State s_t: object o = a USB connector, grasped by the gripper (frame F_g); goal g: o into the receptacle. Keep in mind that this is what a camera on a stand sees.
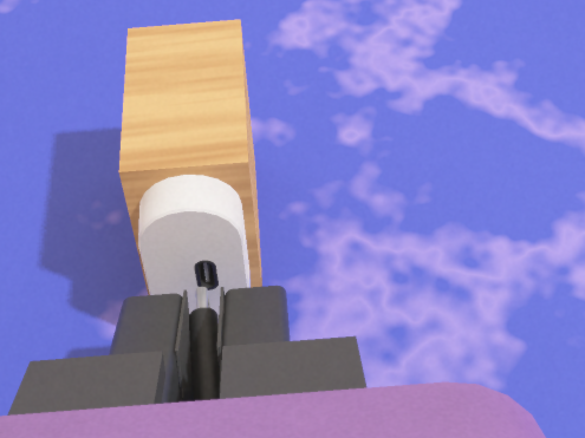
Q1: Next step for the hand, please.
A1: Swing the USB connector's rear end 2° left and 8° away from the camera, pivoting on its tip. Move the USB connector 1 mm right and 3 mm toward the camera. Then push it straight in.

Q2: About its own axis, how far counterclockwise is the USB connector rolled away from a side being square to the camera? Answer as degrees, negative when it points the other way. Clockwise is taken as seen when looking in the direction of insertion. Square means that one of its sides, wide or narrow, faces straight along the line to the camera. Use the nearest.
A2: 3
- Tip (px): (202, 299)
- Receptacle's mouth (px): (206, 275)
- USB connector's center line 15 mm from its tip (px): (206, 355)
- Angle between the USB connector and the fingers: 22°
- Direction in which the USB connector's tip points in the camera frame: [-0.10, -0.60, 0.79]
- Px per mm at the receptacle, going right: 4.8
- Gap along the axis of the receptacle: 4 mm
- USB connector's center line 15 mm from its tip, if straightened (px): (203, 362)
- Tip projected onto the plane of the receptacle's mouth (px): (202, 283)
